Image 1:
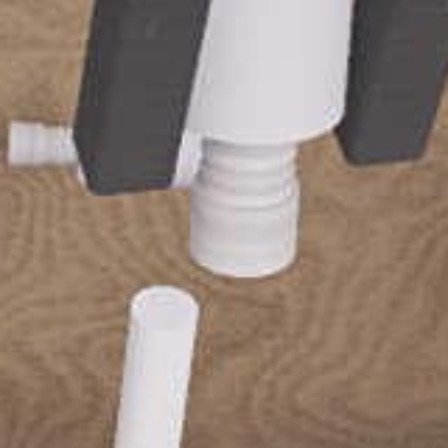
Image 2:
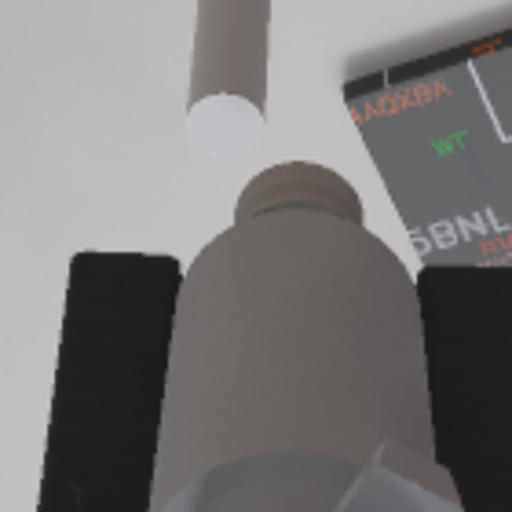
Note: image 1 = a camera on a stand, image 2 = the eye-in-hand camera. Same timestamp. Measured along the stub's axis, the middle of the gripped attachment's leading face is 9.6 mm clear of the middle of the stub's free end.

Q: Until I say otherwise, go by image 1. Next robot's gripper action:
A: Swing the gripped attachment's tail end 4 deg right and 10 deg toward the camera, pivoting on its leading end. Move the gripped attachment 7 mm left. Then slide it straight on.
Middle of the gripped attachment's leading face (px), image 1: (242,251)
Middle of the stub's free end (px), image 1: (164,308)
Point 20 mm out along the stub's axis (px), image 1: (182,167)
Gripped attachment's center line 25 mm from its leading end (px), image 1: (254,40)
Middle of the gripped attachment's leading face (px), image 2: (298,218)
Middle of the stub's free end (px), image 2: (224,126)
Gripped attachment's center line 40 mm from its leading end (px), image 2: (295,477)
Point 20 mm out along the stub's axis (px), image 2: (214,265)
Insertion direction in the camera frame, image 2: [0.09, -0.55, 0.83]
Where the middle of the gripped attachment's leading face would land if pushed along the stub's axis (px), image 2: (300,154)
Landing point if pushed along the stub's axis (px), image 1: (232,317)
